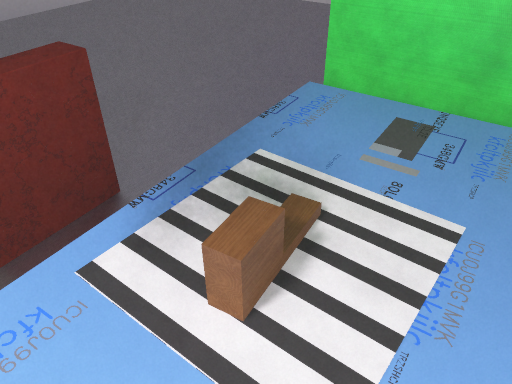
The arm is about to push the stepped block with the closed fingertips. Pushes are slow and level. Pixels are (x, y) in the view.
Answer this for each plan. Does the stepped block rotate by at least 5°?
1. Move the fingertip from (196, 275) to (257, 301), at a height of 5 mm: Yes.
